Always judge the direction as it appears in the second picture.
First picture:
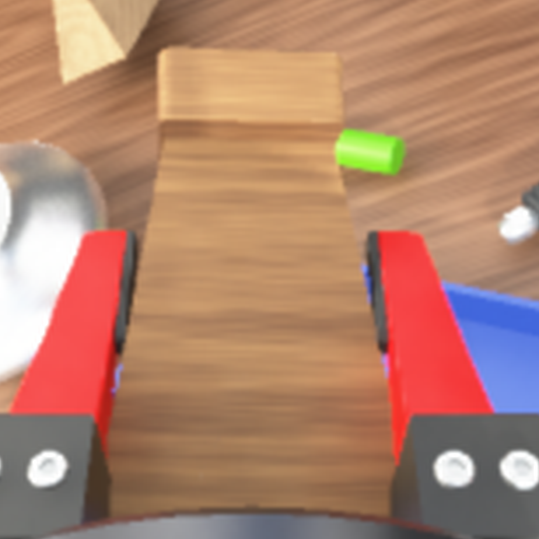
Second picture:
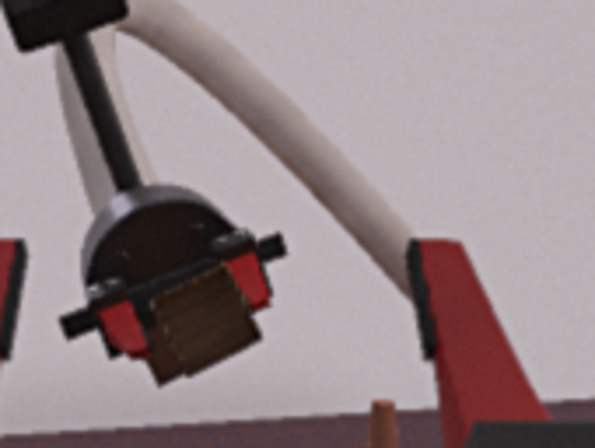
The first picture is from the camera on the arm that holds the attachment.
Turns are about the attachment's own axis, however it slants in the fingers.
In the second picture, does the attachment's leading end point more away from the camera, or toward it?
toward
